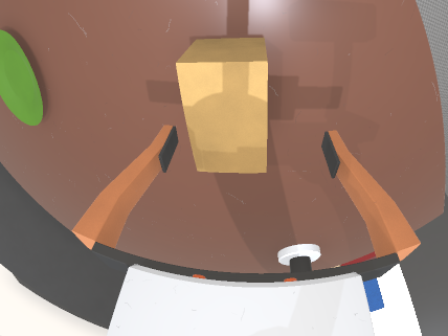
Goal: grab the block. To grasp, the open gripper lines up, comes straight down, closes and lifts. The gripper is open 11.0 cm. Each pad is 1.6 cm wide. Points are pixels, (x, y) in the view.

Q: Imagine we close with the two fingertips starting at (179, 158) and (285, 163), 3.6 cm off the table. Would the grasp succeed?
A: No.
